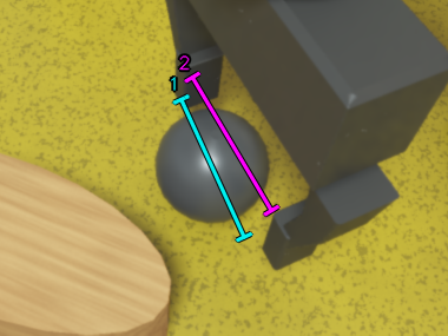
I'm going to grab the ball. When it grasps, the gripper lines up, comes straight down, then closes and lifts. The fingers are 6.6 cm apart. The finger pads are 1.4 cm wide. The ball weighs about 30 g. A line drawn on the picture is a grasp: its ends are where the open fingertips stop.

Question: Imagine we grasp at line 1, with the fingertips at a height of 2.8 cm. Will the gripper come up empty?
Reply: No.
